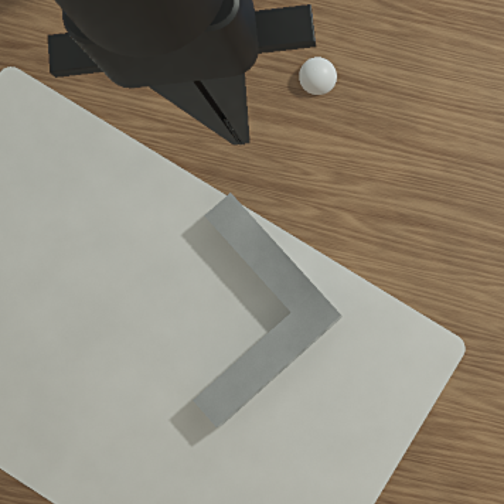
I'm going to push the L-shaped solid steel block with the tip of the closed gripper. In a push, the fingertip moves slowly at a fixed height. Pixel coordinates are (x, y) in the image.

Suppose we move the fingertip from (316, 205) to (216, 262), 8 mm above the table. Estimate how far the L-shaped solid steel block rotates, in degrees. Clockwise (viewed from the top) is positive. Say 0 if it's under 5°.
-30
